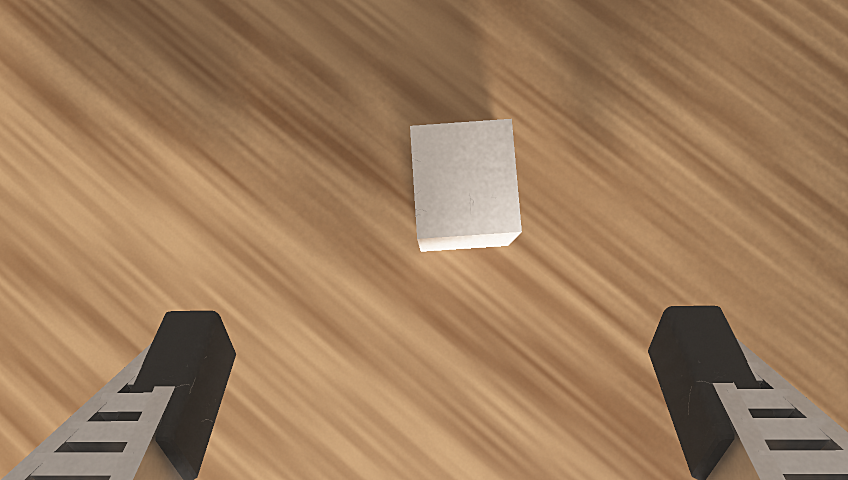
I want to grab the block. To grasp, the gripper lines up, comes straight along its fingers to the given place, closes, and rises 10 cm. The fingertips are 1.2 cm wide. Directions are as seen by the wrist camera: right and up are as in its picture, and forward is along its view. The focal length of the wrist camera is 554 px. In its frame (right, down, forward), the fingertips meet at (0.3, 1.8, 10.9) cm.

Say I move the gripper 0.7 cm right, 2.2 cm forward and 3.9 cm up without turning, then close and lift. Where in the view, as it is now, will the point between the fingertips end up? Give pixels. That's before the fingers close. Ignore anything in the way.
(465, 152)

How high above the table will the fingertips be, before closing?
1.7 cm

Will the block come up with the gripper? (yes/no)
yes

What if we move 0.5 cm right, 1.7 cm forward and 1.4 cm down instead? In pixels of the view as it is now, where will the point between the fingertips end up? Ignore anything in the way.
(461, 381)
